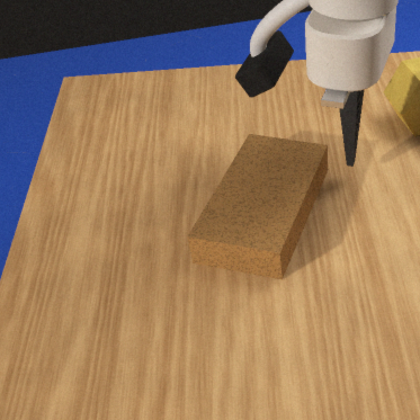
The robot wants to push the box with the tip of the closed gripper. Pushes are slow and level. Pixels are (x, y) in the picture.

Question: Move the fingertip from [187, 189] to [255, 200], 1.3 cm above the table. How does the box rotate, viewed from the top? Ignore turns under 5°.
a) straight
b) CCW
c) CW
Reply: a
